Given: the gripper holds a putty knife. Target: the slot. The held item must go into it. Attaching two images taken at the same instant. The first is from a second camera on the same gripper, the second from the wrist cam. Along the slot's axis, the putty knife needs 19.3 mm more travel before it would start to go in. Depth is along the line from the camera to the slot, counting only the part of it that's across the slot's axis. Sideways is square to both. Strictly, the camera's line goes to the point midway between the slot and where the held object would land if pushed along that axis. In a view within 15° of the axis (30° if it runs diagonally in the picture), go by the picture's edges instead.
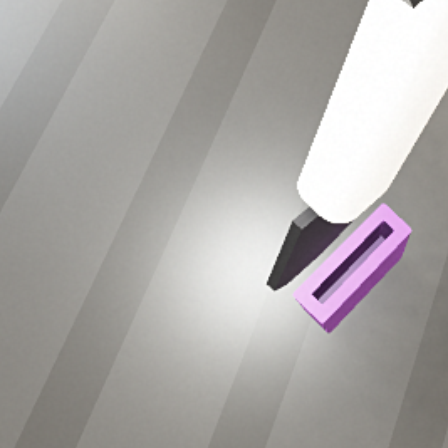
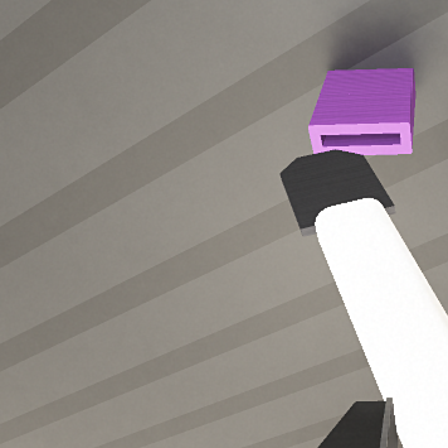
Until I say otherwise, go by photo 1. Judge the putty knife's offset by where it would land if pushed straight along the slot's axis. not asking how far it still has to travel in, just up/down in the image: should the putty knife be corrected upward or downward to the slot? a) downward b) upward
b

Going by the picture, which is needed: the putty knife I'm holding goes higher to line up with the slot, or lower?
higher

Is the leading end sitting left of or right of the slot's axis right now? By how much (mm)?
Left, 11 mm

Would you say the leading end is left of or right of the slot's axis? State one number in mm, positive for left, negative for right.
11

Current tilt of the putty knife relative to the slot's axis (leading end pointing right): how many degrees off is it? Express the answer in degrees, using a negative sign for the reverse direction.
-14

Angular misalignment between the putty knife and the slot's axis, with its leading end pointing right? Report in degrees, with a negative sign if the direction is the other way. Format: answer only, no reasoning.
-14

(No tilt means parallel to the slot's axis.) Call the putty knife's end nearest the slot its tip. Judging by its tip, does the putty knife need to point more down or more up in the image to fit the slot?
up

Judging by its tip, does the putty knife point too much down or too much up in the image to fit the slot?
down
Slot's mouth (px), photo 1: (353, 261)
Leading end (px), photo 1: (303, 266)
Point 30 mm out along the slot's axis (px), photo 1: (353, 240)
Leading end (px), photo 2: (316, 155)
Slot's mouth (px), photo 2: (361, 139)
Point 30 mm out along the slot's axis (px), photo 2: (350, 189)
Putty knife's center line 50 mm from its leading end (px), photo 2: (363, 250)
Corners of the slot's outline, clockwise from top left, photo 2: (320, 135), (400, 132), (401, 144), (322, 146)
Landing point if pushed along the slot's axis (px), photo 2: (326, 125)
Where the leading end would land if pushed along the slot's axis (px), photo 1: (309, 277)
